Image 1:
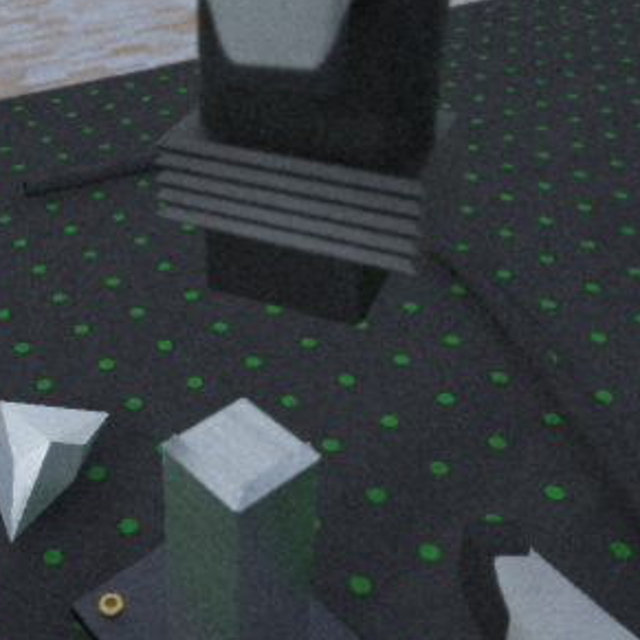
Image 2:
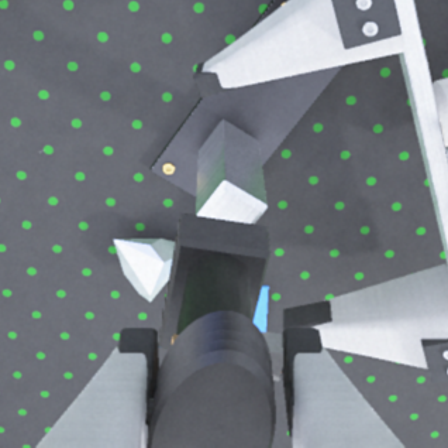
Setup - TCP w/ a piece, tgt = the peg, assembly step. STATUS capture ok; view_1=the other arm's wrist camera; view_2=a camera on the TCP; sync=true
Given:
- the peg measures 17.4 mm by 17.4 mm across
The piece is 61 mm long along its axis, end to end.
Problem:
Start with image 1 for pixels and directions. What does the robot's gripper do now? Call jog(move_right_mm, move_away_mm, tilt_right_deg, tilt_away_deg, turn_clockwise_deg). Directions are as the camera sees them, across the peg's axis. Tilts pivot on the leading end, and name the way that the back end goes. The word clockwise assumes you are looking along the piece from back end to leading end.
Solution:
jog(-8.4, -4.3, 0, 0, 24)

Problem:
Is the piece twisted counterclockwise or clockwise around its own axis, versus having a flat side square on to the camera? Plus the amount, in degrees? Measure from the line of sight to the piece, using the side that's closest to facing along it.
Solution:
18 degrees clockwise

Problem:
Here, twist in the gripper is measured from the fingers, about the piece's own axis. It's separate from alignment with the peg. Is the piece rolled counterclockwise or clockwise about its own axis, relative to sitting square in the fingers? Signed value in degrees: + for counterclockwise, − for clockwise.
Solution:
-10

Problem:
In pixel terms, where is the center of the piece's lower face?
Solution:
(306, 266)

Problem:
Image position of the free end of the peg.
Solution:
(240, 440)

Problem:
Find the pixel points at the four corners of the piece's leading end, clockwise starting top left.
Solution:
(262, 215), (405, 246), (359, 329), (201, 288)

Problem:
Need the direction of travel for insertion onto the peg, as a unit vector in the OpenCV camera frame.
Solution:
[0.03, 0.88, 0.47]

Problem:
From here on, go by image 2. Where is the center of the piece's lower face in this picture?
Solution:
(213, 250)

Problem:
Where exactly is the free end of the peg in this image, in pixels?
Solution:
(231, 215)

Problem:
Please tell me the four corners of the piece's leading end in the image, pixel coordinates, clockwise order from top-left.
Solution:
(180, 212), (259, 223), (244, 287), (168, 276)

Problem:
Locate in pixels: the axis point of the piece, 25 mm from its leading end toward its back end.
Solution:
(212, 313)

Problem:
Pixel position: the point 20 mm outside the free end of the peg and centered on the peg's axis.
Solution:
(232, 253)

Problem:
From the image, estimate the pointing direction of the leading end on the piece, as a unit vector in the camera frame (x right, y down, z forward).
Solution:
[0.00, -0.40, 0.92]

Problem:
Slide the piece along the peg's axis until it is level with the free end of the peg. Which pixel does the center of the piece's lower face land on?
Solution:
(213, 195)

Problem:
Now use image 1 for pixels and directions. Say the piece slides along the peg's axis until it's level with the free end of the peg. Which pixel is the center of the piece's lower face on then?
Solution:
(297, 424)
